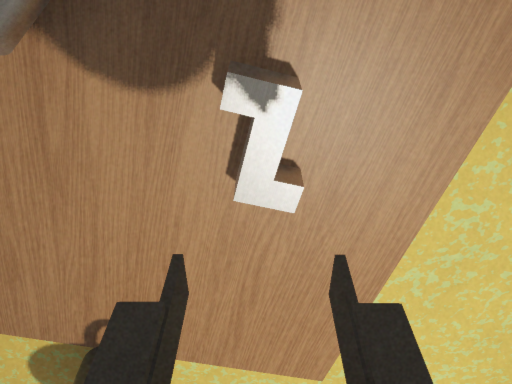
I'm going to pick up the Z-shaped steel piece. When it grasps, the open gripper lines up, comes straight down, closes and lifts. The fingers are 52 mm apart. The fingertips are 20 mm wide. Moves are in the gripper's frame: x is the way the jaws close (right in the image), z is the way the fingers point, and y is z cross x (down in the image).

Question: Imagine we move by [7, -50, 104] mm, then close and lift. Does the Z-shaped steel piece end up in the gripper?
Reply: No
